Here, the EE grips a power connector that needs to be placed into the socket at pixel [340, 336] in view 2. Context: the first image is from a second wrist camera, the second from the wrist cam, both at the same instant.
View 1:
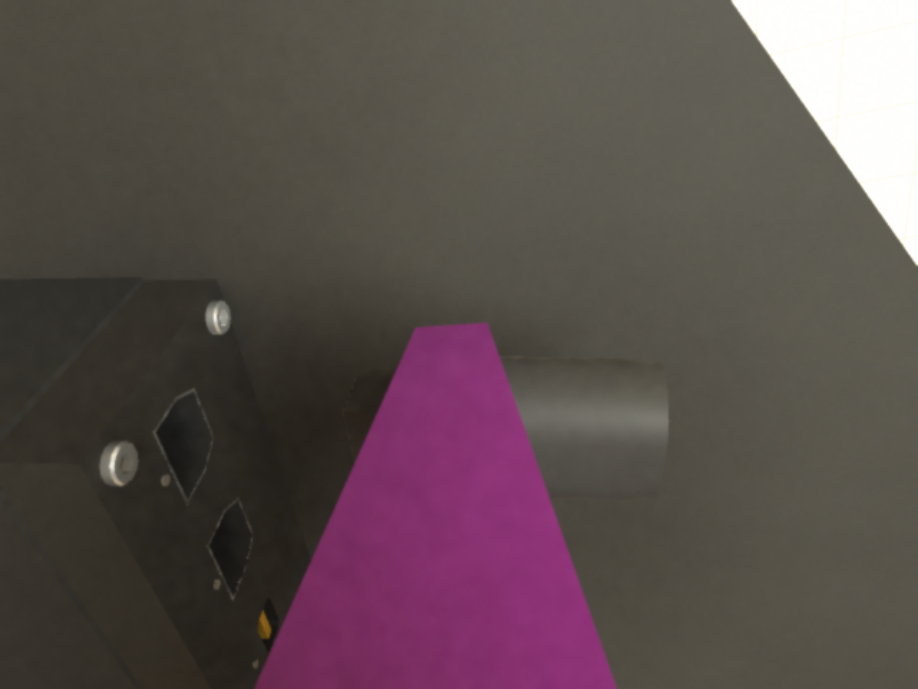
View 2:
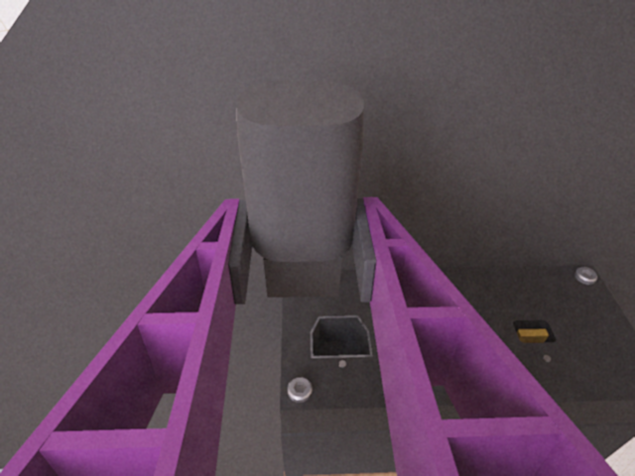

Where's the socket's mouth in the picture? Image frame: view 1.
(188, 440)
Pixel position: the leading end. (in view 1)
(361, 421)
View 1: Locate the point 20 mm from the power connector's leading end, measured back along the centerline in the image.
(486, 426)
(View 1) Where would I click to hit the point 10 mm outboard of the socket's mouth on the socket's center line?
(239, 441)
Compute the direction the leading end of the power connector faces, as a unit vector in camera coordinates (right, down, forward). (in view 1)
[-0.99, -0.01, 0.15]
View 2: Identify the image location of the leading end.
(302, 275)
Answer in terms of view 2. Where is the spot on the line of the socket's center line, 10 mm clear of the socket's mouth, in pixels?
(341, 316)
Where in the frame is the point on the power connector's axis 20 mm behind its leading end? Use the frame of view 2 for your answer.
(301, 214)
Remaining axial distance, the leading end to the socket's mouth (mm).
36 mm
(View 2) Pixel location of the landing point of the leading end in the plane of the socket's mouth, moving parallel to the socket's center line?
(304, 355)
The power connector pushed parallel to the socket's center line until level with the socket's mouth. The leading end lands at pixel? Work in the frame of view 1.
(151, 418)
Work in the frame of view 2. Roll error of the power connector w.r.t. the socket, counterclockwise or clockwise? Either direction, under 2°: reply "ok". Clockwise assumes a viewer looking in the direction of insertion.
ok
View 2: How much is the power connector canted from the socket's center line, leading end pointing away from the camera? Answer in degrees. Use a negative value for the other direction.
1
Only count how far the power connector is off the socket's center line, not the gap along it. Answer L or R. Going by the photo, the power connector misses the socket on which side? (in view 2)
L
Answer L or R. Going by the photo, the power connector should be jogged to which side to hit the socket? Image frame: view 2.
R
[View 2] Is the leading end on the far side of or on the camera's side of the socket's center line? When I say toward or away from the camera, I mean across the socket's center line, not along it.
Camera's side
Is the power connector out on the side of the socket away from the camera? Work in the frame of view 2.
No
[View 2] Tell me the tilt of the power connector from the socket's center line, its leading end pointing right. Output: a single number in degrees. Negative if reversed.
0
